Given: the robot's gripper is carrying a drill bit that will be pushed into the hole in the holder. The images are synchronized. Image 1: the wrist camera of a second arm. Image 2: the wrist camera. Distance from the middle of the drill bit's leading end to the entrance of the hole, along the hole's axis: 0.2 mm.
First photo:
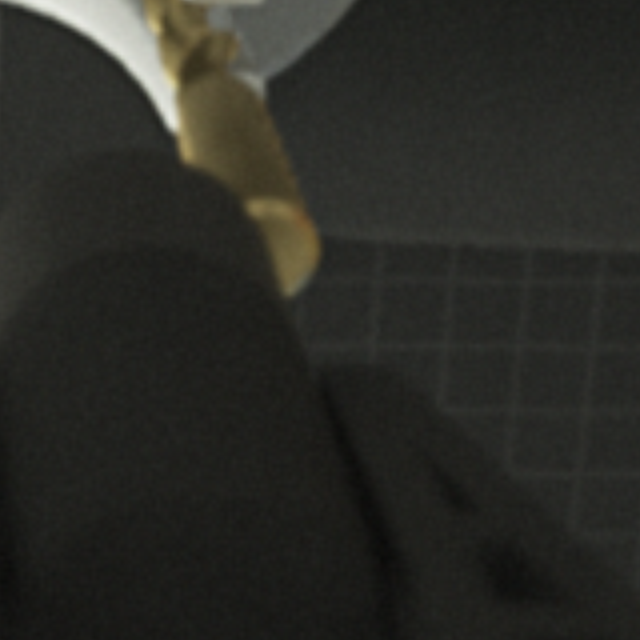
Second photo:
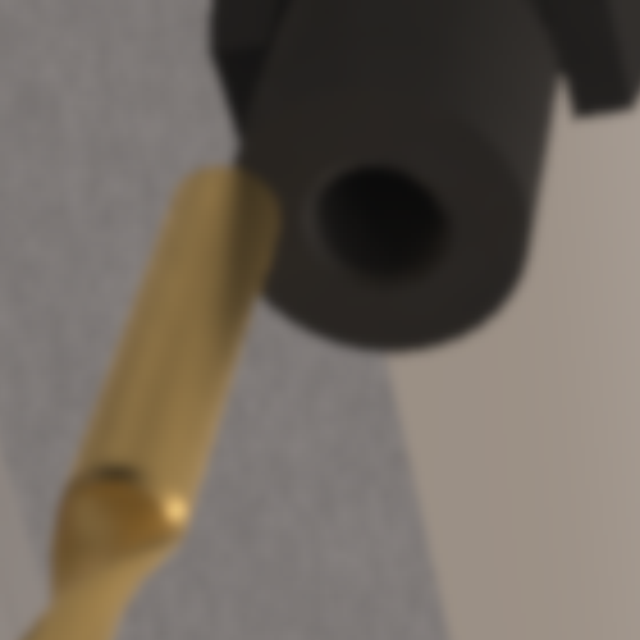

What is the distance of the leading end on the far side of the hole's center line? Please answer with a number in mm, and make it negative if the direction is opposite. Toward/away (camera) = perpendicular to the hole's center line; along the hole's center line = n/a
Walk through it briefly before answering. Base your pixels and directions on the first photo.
The first photo: leading end at (266, 254), hole at (126, 293)
The second photo: leading end at (227, 207), hole at (377, 226)
Let g be the gap along the axis, d the offset away from the first photo's camera, and s the offset to the right in the first photo
s ≈ 8.5 mm
In the first photo it looks 0.8 mm out along the axis: 0.35 g - 0.94 d + 0.07 s = 0.8
In the second photo it looks 1.2 mm out along the axis: 0.55 g + 0.82 d + 0.15 s = 1.2
Solving: g = 0.1 mm, d = -0.2 mm
Final answer: -0.2
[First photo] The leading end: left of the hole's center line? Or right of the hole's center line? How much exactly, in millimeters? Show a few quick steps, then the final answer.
Leading end at (266, 254), hole at (126, 293)
Gap along the axis ≈ 0.2 mm
Pushed straight in, it lands at (266, 255)
Its miss has a component of 145.4 px right
Scale that way ≈ 17.07 px/mm
Offset = 145.4 / 17.07 = 8.5 mm
Final answer: right, 8.5 mm
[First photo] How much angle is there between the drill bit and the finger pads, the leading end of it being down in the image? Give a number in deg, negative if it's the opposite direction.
0
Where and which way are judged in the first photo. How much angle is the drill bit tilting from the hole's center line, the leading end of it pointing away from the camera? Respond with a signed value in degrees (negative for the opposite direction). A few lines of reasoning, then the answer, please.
Leading end at (266, 254)
50 mm back along its center line: (193, 35)
If it were straight, that would be at (193, 35)
The difference has a component of 0.0 px closer to the camera
At about 12.72 px/mm, that's 0.0 / 12.72 = 0.0 mm
Its rear end leans asin(0.0 / 50) = 0° that way
Final answer: 0
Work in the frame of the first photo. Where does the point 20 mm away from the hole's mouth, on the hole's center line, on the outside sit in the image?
(107, 187)
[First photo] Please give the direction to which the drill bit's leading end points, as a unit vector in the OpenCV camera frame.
[0.02, 0.18, -0.98]
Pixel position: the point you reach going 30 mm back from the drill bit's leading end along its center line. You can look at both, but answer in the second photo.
(115, 537)
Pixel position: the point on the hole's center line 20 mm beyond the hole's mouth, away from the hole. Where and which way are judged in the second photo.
(323, 435)
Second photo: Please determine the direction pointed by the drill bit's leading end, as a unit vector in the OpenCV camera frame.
[0.07, -0.63, 0.78]
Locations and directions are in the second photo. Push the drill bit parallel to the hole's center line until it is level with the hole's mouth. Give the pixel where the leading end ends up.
(227, 205)
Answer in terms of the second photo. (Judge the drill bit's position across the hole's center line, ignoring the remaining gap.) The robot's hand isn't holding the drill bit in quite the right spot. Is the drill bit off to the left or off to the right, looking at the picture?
It's off to the left.
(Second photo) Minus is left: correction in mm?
8.3 mm
